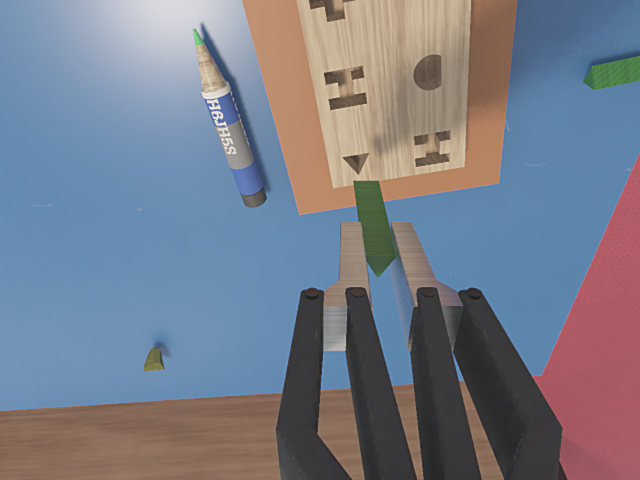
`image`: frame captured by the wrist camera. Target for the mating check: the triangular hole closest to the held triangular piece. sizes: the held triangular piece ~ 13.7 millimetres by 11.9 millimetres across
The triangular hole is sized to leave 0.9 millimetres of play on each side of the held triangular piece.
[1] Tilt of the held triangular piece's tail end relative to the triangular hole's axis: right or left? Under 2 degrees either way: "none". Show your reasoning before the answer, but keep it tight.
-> Leading end at (365, 187)
50 mm back along its center line: (375, 242)
If it were straight, that would be at (376, 249)
The difference has a component of 0.1 px left
At about 2.28 px/mm, that's 0.1 / 2.28 = 0.0 mm
Its tail end leans asin(0.0 / 50) = 0° that way
Answer: none

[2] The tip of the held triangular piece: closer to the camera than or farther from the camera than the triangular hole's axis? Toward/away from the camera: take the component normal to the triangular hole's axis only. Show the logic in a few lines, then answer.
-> Leading end at (365, 187), triangular hole at (356, 161)
Gap along the axis ≈ 36.5 mm
Pushed straight in, it lands at (359, 153)
Its miss has a component of 7.4 px closer to the camera
Scale that way ≈ 1.46 px/mm
Offset = 7.4 / 1.46 = 5.1 mm
Answer: Closer

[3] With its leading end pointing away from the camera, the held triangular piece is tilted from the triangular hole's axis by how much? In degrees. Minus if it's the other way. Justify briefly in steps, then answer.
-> If it were straight, the held triangular piece would be seen about 34° from end-on
It's seen about 29° from end-on
Its tail end leans 34 - 29 = 5° closer to the camera, so its leading end points farther from the camera
Answer: 5

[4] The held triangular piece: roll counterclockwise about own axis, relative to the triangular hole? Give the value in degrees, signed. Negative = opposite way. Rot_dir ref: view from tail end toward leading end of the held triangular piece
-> -10

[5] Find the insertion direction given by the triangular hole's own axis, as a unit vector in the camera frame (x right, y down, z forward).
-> [-0.02, -0.64, 0.77]

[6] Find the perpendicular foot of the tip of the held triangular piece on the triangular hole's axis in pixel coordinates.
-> (362, 195)

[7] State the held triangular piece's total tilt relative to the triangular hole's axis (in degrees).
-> 5 degrees
